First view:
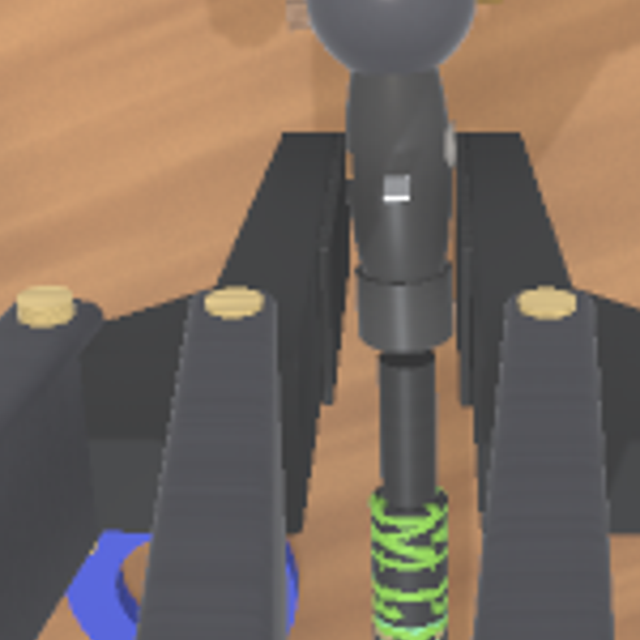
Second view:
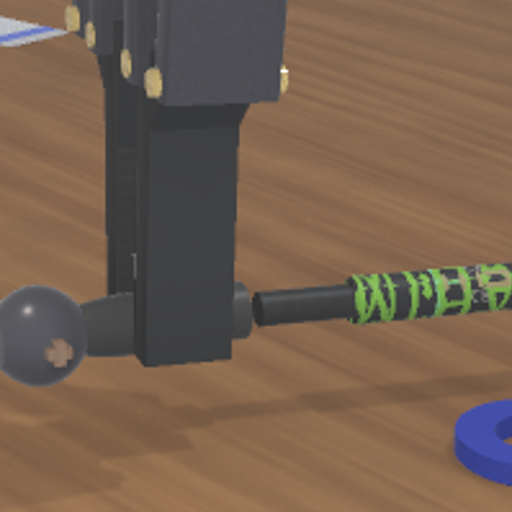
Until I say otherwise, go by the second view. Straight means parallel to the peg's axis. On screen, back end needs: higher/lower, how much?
Higher, 2°
